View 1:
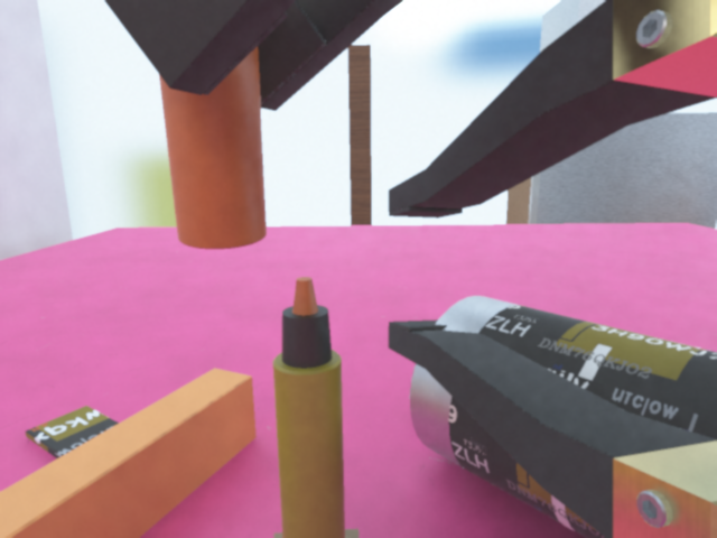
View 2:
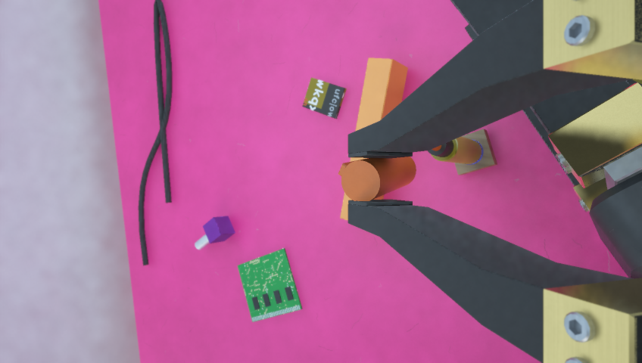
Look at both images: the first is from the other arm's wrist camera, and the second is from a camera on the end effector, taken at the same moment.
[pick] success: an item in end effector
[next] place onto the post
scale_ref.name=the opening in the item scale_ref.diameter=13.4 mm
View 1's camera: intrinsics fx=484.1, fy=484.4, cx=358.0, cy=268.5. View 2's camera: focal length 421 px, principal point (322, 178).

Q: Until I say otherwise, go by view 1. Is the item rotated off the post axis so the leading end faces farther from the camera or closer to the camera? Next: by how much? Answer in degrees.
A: Farther, 8°
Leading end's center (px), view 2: (399, 169)
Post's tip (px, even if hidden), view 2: (431, 144)
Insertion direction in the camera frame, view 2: [0.55, 0.00, 0.83]
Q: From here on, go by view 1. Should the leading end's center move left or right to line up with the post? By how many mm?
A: Right, 16.4 mm
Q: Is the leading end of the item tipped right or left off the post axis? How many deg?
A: 0°
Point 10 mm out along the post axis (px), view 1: (302, 235)
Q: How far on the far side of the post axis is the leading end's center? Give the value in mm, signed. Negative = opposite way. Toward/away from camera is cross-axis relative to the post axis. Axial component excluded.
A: -6.8
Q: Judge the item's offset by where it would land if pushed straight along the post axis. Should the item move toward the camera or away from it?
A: away
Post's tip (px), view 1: (304, 278)
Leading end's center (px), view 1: (223, 236)
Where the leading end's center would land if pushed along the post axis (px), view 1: (227, 291)
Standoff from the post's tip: 11.5 mm
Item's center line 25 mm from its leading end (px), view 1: (212, 105)
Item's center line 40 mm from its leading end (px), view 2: (367, 179)
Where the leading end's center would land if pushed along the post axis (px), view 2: (408, 169)
